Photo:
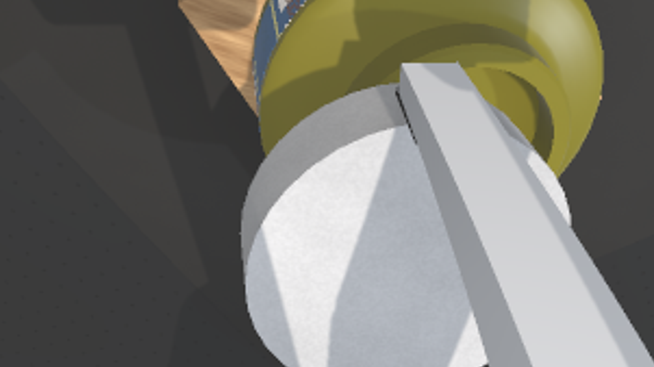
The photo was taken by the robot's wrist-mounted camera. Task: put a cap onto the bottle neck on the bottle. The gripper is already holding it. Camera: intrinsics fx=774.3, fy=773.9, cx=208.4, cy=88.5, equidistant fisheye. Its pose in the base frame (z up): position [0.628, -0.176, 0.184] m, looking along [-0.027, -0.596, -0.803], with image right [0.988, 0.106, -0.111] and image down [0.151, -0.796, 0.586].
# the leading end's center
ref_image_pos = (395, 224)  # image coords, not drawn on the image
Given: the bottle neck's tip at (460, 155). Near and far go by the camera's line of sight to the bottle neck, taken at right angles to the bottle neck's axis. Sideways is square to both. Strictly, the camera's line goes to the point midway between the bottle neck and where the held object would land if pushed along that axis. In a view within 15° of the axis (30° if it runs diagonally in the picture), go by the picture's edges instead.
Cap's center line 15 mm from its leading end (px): (412, 269)
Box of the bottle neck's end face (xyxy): [344, 51, 568, 242]
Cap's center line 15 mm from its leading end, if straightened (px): (410, 278)
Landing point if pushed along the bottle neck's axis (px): (376, 161)

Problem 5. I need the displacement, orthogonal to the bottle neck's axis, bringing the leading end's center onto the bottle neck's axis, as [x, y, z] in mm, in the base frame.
[18.8, 3.2, -2.5]

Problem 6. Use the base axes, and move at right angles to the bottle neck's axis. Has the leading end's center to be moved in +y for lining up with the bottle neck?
Yes

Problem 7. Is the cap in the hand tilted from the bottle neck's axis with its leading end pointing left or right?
Left

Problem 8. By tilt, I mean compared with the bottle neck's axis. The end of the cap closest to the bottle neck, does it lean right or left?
It leans left.

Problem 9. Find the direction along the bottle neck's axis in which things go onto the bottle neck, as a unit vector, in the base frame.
[-0.11, -0.09, -0.99]

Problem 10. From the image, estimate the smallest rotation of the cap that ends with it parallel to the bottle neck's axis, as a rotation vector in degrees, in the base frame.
[8, 1, -1]

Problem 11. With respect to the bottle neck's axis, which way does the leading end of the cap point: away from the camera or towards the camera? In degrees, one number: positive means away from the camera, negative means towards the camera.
+8

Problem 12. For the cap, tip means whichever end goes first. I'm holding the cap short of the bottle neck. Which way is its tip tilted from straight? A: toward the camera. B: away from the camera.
B

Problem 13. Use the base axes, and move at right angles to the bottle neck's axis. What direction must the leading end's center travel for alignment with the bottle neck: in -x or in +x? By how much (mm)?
+x, 19 mm
